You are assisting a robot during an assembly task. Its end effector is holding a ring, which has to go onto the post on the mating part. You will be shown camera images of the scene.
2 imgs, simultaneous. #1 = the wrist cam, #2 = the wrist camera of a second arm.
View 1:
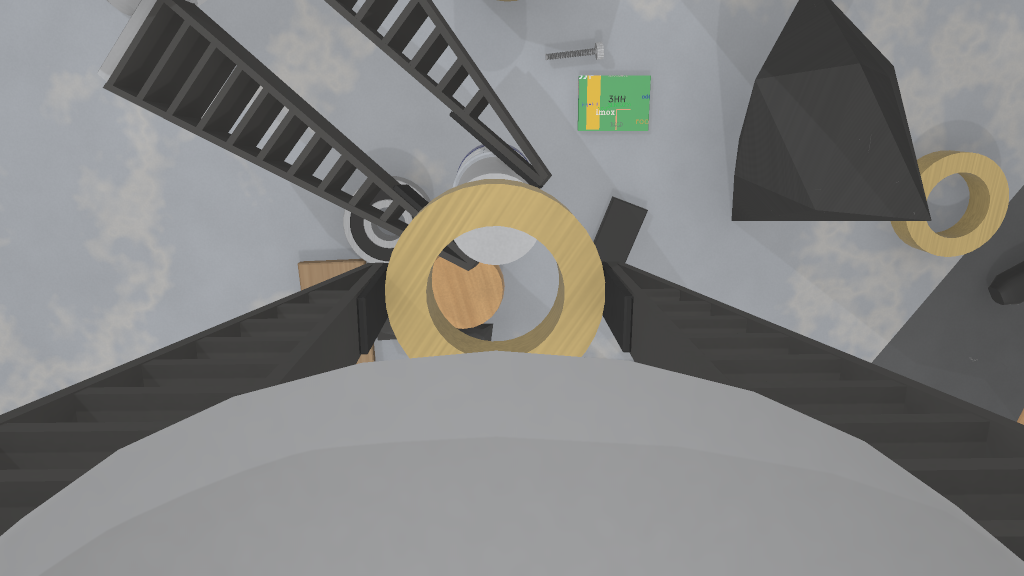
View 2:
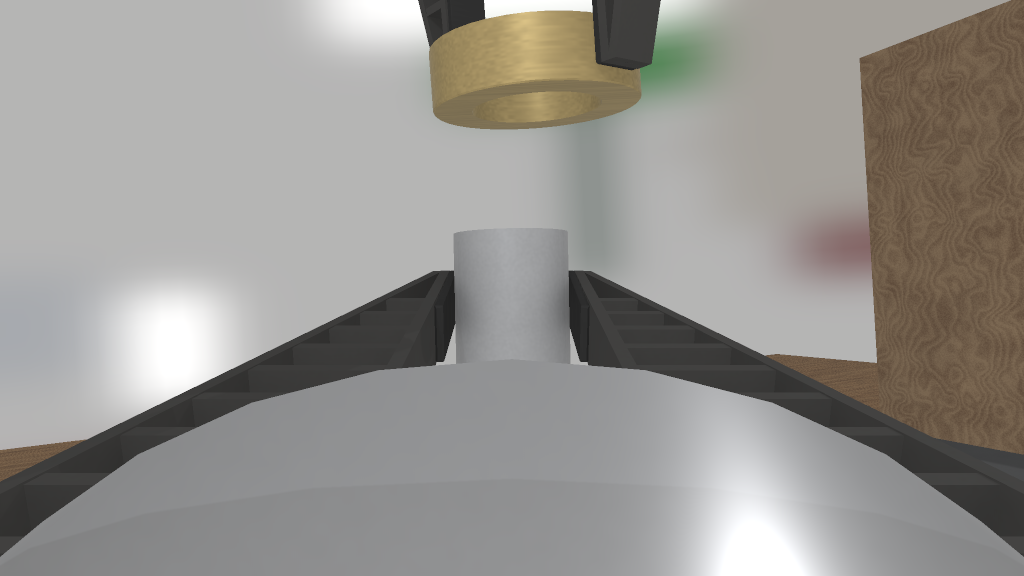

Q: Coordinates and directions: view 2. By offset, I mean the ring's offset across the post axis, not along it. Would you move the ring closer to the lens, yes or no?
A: Yes
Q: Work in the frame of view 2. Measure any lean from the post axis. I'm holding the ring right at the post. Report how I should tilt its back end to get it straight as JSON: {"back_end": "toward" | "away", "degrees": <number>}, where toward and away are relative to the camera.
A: {"back_end": "away", "degrees": 2.2}
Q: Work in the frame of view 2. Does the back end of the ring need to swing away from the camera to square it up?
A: Yes
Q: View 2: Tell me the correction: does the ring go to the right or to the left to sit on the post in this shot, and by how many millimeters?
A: To the left, 6.7 millimeters
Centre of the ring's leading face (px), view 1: (495, 280)
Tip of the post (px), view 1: (495, 220)
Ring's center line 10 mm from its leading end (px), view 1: (495, 290)
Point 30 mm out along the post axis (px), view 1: (495, 245)
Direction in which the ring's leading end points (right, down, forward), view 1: [-0.02, -0.24, 0.97]
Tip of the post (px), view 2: (510, 233)
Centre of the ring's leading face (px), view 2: (536, 108)
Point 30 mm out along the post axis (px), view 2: (507, 100)
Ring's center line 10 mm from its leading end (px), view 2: (533, 65)
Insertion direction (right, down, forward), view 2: [0.02, 1.00, 0.00]
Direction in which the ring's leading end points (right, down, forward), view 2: [0.07, 1.00, 0.04]
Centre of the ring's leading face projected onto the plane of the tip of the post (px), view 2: (539, 234)
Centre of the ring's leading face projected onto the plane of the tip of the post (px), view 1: (495, 250)
